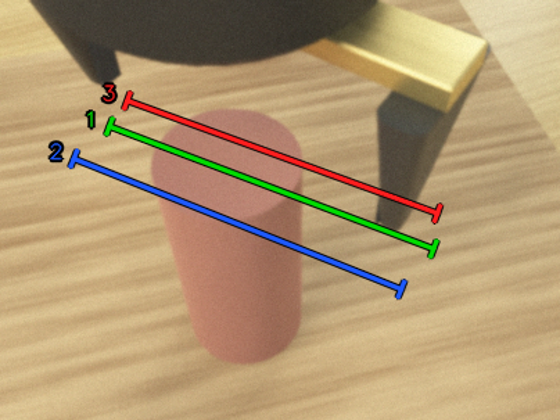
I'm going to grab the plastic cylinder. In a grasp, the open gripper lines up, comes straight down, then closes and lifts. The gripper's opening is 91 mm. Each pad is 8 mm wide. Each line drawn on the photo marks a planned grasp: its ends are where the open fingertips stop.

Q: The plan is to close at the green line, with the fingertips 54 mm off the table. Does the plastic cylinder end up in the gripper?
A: Yes.
